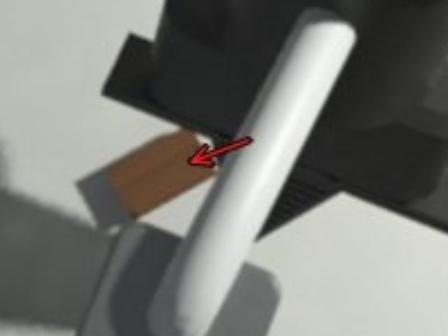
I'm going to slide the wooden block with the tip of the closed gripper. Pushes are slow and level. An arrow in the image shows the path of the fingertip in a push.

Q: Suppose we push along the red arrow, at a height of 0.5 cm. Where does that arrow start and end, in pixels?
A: From (249, 140) to (192, 161)

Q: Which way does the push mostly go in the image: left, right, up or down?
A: left

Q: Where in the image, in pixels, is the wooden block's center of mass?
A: (161, 172)

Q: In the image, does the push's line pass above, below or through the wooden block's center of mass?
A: Through it

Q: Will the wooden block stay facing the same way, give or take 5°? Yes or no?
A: Yes
